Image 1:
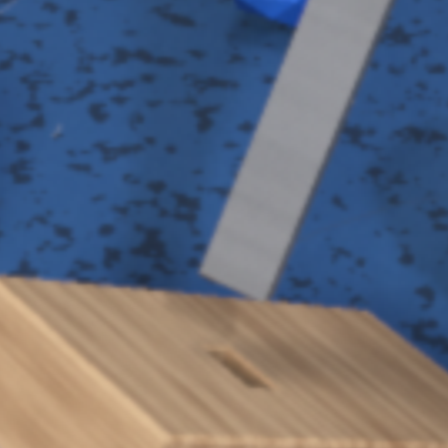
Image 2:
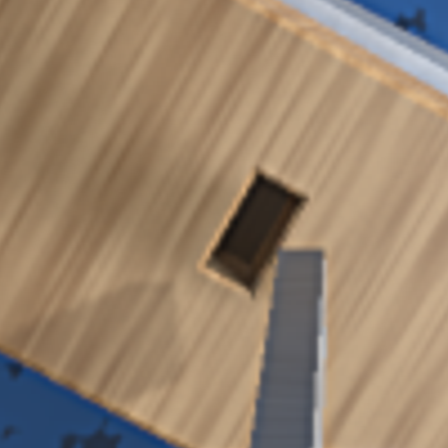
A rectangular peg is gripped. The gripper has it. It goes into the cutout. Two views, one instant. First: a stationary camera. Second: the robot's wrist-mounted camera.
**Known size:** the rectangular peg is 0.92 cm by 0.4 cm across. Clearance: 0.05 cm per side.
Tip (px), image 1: [235, 287]
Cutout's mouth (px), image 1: [239, 366]
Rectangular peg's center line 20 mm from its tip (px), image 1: [294, 141]
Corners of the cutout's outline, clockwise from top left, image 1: [203, 346], [229, 348], [276, 387], [249, 385]
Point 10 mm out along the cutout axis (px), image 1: [269, 299]
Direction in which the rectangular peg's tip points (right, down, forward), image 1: [-0.36, 0.88, 0.32]
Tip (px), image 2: [302, 298]
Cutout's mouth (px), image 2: [253, 233]
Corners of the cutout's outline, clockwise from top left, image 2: [256, 172], [303, 198], [249, 292], [203, 267]
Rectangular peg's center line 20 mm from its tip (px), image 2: [296, 362]
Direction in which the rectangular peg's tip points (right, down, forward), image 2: [0.02, -0.22, 0.98]
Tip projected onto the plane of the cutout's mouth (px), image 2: [300, 273]
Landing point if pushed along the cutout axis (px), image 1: [203, 360]
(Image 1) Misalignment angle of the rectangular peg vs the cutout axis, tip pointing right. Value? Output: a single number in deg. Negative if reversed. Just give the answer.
+1
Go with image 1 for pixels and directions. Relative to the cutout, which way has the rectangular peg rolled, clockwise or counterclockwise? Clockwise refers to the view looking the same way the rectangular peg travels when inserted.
Counterclockwise
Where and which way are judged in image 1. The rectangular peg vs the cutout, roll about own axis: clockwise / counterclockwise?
Counterclockwise
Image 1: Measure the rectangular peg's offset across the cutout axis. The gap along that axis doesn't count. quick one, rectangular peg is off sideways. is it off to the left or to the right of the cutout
to the left
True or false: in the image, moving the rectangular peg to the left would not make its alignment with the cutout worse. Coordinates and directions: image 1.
False
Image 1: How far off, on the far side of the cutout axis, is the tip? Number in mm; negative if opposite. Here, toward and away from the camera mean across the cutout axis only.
-3.5
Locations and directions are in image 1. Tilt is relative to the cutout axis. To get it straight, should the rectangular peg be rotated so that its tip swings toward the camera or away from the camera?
Away from the camera
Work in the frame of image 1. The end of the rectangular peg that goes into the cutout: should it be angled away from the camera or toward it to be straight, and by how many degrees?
Away from the camera, 3°
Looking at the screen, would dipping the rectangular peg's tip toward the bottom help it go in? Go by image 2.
Yes
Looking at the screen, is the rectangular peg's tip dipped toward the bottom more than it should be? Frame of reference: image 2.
No
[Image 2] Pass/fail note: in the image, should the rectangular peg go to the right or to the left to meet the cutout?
To the left
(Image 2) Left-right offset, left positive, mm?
-4.4 mm
